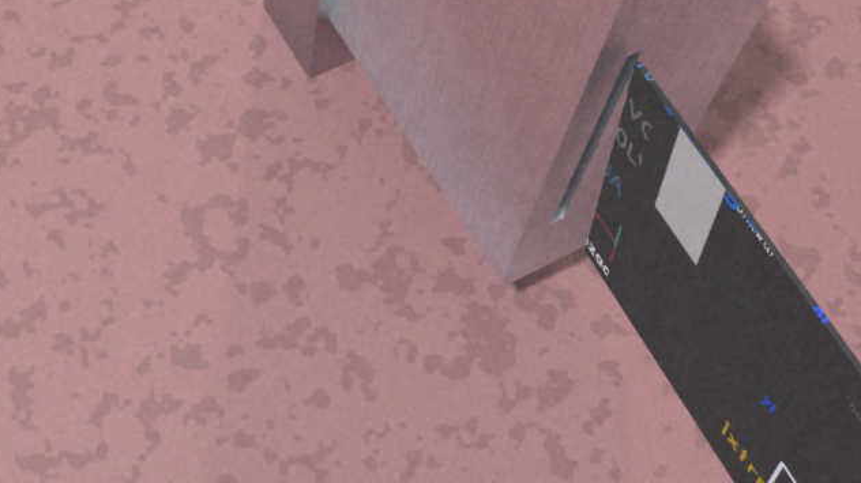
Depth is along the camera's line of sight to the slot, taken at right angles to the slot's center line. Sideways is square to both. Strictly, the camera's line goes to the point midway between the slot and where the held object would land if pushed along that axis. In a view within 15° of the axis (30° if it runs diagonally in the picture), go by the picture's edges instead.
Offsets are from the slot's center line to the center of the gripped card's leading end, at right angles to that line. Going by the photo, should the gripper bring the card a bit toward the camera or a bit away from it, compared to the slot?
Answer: A bit away from the camera, 1.4 mm.
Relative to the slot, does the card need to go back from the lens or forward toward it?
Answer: Back from the lens, 1.4 mm.
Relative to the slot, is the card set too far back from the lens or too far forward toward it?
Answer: Too far forward toward the lens, 1.4 mm.
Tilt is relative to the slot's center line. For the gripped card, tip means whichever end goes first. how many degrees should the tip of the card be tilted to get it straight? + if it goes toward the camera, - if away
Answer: +7.6°
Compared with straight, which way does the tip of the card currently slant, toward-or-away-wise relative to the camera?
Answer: Away from the camera
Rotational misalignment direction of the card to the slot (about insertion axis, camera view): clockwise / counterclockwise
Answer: counterclockwise
